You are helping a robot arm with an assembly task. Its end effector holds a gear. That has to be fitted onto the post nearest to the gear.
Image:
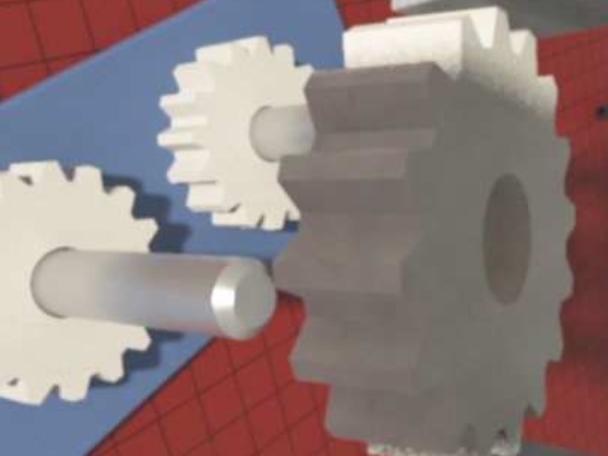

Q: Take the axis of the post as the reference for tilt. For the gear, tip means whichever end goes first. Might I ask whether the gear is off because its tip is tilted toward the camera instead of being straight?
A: Yes
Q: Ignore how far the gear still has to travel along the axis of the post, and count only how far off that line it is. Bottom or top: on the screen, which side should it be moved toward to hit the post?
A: bottom
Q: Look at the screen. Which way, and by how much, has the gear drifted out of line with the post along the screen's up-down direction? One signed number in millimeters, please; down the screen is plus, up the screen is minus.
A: -8 mm
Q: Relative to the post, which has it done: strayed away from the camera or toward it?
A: toward
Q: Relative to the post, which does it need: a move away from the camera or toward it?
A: away
